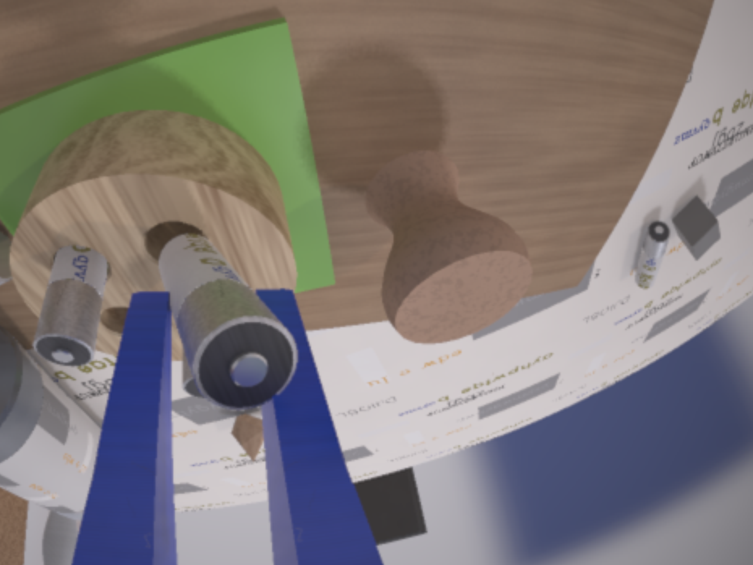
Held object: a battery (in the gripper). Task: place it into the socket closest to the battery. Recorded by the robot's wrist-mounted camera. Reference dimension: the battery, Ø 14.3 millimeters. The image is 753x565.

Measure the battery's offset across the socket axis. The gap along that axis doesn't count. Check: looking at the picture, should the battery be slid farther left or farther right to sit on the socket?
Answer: Farther left

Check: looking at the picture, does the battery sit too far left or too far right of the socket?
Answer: Too far right

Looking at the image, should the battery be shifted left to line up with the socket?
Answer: Yes

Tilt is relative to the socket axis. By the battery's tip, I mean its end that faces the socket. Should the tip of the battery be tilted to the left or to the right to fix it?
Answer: The tip should be tilted to the right.

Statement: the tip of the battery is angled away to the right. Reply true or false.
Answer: false

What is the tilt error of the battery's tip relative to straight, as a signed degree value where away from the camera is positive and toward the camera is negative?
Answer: +33°

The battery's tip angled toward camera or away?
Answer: away

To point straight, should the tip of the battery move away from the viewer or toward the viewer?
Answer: toward
